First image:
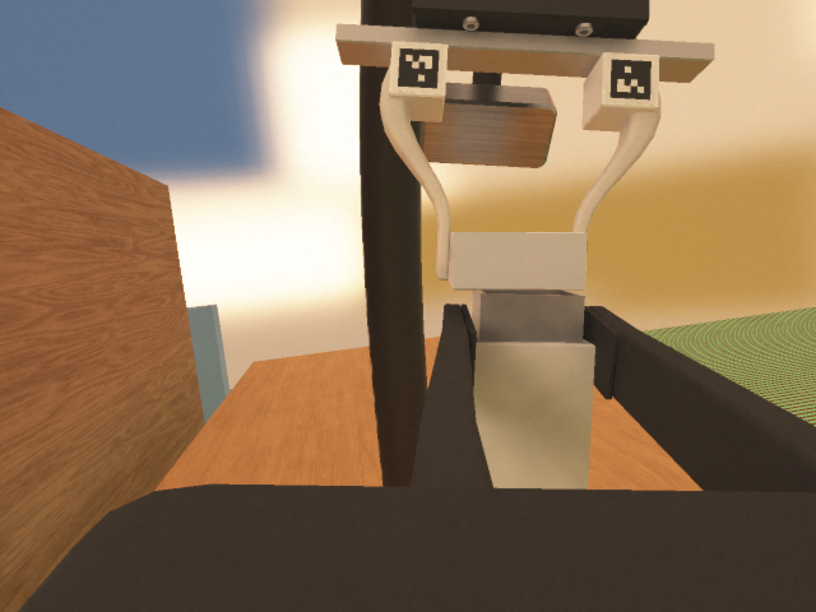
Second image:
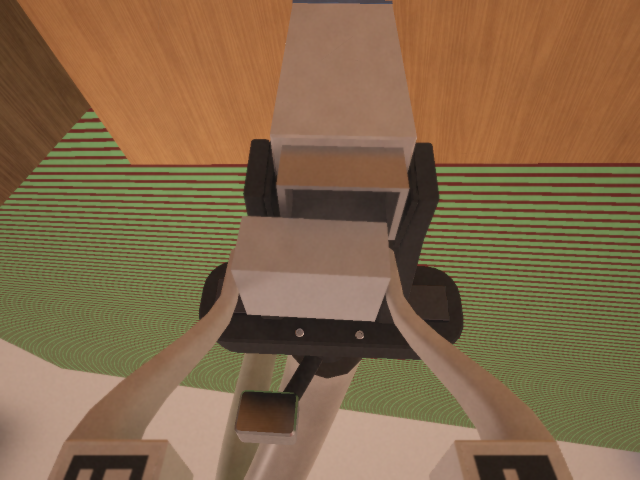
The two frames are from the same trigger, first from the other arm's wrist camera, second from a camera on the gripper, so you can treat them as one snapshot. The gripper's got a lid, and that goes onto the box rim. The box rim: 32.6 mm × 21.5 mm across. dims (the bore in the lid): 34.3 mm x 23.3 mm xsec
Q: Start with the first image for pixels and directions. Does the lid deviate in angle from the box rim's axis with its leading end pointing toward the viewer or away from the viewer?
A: Away
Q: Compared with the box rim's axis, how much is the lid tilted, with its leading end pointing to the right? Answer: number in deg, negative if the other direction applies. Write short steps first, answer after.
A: Leading end at (510,285)
10 mm back along its center line: (511,253)
If it were straight, that would be at (511,253)
The difference has a component of 0.3 px to the left
At about 3.29 px/mm, that's 0.3 / 3.29 = 0.1 mm
Its back end leans asin(0.1 / 10) = 1° that way, so its leading end points to the right
Answer: 1
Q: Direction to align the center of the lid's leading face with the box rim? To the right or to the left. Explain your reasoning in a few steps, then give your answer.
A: Leading end at (510,285), box rim at (525,291)
Gap along the axis ≈ 2.9 mm
Pushed straight on, it lands at (510,294)
Its miss has a component of 15.0 px to the left
Scale that way ≈ 3.17 px/mm
Offset = 15.0 / 3.17 = 4.7 mm
Answer: Right
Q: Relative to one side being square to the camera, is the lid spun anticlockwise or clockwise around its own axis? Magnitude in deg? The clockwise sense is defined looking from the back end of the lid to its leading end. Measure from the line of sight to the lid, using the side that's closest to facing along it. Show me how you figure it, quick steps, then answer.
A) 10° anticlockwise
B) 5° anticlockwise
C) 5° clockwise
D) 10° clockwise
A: Across its leading end, its midline runs from (450,285) to (571,285)
Square to the camera, that would run from (450,284) to (573,286)
So it's rolled about 10° anticlockwise
Answer: A
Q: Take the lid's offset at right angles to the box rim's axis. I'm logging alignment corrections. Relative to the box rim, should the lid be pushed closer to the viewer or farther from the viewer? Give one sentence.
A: It should be pushed farther from the viewer.
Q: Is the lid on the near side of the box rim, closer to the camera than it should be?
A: Yes
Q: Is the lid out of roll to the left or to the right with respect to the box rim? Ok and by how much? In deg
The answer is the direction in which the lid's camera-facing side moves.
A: Left, 1°
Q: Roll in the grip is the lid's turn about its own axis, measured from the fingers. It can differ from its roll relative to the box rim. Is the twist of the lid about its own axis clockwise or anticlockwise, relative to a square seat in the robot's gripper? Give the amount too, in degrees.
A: 0°
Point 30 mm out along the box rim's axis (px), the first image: (529,200)
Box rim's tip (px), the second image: (340,214)
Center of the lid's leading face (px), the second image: (313,246)
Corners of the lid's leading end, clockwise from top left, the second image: (242,215), (386,221), (372,272), (255,266)
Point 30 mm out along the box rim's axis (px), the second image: (340,319)
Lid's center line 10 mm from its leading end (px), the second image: (311,277)
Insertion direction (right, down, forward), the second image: [0.04, -0.81, 0.58]
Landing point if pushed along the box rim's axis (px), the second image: (314,238)
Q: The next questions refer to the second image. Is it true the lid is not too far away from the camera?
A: No
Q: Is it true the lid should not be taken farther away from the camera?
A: Yes
